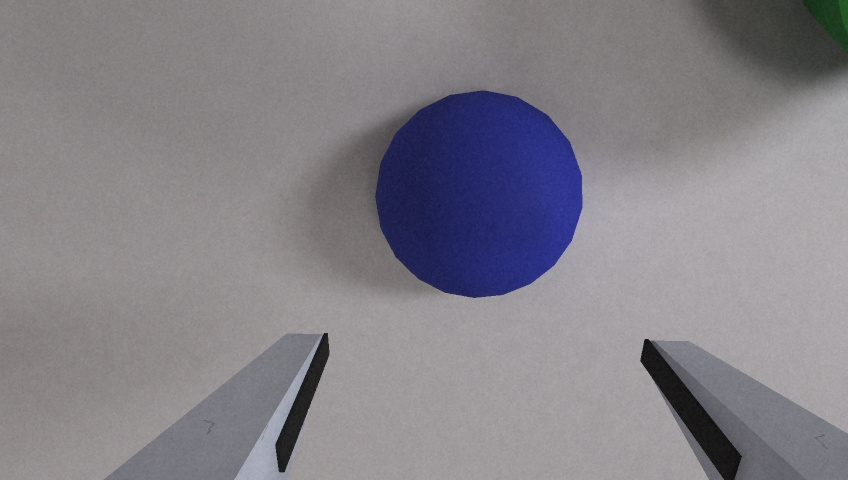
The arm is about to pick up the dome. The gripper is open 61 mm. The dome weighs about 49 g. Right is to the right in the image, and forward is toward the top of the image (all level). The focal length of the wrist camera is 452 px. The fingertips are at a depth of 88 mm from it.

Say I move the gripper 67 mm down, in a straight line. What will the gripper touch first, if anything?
The dome
